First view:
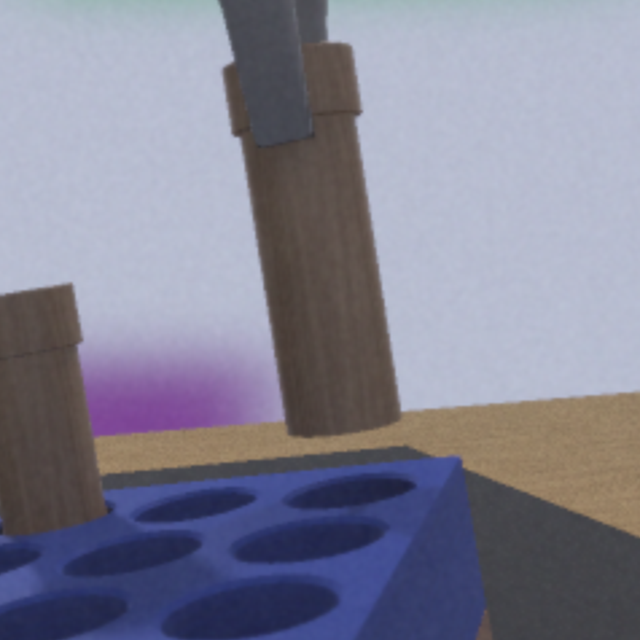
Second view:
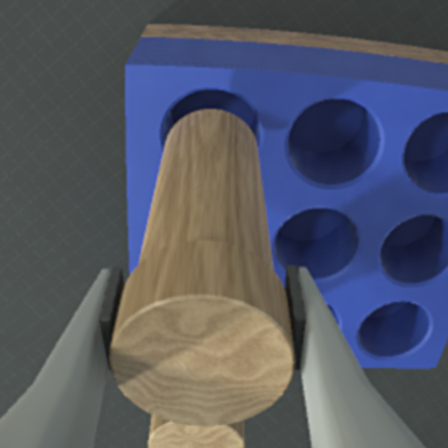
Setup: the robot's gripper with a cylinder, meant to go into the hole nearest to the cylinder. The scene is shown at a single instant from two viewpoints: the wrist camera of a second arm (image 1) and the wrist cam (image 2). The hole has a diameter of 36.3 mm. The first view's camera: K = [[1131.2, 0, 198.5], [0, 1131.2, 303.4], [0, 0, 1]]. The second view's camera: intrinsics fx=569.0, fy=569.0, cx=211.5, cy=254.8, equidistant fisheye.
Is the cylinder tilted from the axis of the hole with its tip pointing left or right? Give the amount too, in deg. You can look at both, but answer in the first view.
Left, 1 deg
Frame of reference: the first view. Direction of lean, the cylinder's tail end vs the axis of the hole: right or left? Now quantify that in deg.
Right, 1 deg
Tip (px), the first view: (344, 425)
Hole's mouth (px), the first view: (350, 490)
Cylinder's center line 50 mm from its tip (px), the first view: (316, 246)
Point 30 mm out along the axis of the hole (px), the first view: (332, 383)
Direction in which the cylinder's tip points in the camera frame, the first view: [0.16, 0.99, 0.03]
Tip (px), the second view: (211, 152)
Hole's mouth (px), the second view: (212, 136)
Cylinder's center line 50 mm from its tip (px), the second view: (207, 228)
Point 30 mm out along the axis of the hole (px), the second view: (210, 171)
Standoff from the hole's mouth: 18.2 mm
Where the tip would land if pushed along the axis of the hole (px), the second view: (211, 132)
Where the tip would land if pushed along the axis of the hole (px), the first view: (355, 489)
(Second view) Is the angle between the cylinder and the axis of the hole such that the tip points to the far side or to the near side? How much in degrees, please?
Far side, 1 deg
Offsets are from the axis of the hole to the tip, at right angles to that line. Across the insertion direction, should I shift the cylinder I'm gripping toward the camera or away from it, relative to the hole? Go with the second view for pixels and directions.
I should shift it away from the camera.
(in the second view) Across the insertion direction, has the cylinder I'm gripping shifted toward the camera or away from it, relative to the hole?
It has shifted toward the camera.
